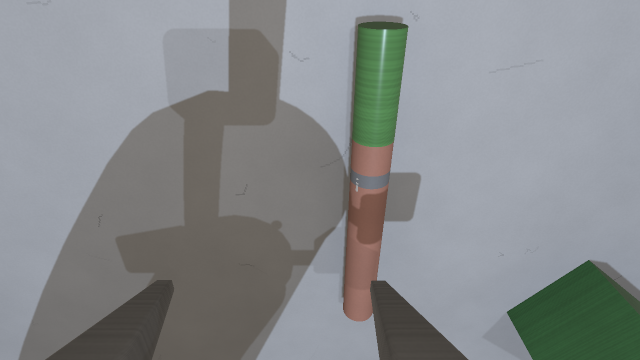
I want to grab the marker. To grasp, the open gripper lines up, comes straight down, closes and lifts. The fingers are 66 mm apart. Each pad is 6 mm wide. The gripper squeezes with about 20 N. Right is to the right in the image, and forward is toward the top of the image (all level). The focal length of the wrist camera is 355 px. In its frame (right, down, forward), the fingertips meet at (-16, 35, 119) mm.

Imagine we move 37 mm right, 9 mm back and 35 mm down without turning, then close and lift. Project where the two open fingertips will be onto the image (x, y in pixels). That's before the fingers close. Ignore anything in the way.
(289, 232) and (441, 233)

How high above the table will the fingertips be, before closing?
14 mm

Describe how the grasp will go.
It slips out of the fingers as they lift.

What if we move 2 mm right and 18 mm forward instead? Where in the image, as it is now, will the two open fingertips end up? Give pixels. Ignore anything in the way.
(168, 243) and (382, 245)

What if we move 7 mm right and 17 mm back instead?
(204, 316) and (387, 316)

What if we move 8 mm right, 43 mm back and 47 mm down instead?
(238, 270) and (367, 270)

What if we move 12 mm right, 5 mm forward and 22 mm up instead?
(186, 333) and (424, 332)
